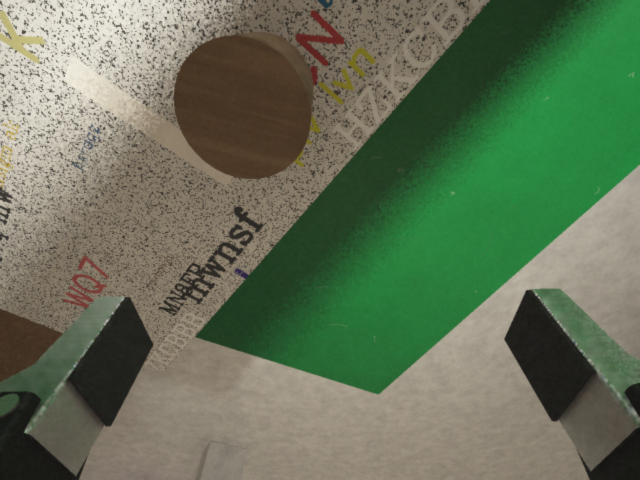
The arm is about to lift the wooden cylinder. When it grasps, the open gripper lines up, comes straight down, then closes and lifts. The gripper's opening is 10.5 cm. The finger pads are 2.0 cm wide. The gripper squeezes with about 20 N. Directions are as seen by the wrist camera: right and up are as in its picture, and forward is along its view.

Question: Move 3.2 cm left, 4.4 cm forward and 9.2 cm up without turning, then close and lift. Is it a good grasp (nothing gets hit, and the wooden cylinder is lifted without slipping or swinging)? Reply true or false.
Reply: true

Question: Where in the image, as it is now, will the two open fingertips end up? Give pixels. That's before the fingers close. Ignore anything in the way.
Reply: (125, 76) and (374, 69)

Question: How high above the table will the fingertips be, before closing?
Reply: 3.0 cm

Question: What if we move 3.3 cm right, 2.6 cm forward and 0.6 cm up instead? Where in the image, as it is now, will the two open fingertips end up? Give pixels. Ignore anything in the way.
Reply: (272, 286) and (562, 280)

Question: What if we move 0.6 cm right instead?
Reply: (165, 321) and (536, 315)

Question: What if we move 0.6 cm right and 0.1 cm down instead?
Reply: (163, 326) and (534, 320)

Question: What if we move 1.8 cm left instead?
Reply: (81, 321) and (451, 315)

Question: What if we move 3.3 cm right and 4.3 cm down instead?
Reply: (258, 470) and (631, 467)

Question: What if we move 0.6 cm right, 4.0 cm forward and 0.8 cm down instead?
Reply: (212, 316) and (469, 312)

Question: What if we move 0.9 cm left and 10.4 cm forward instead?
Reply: (222, 278) and (394, 275)
